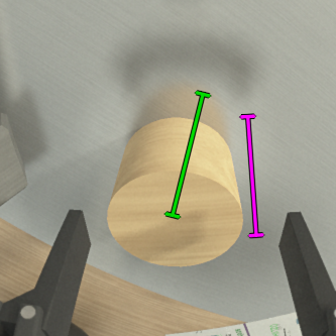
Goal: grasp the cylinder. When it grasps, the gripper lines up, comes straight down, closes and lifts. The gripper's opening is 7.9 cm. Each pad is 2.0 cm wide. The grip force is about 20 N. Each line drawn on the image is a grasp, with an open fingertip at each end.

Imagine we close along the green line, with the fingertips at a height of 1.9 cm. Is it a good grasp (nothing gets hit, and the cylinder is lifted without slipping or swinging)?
No.
